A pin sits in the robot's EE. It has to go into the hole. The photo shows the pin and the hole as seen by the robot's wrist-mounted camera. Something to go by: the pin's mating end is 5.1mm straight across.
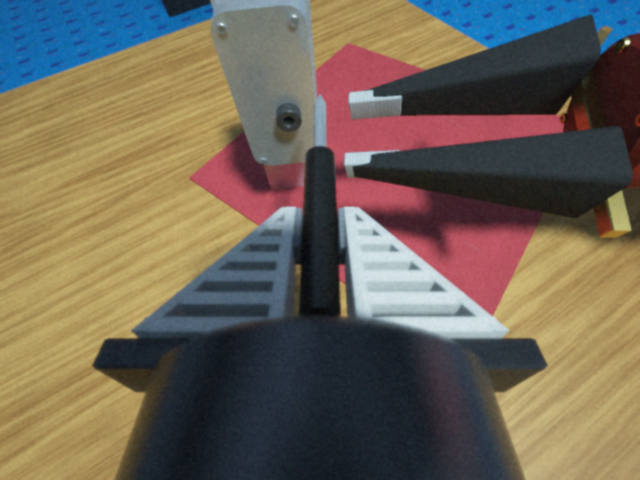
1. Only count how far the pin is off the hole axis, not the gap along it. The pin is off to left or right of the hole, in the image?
Right

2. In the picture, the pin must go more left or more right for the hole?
More left

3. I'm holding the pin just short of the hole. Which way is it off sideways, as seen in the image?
Right.

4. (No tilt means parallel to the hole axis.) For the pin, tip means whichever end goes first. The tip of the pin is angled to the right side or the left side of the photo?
It is angled to the right side.

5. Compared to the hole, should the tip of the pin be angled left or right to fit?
Left.

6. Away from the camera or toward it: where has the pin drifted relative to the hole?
Toward it

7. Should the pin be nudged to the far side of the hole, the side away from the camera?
Yes

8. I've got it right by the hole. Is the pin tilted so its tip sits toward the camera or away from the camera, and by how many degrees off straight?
Tip away from the camera, 3.6°

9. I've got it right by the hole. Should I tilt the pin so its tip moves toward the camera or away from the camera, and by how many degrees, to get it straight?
Tip toward the camera, 3.6°

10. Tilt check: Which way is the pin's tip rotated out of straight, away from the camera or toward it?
The tip is rotated 3.6° away from the camera.
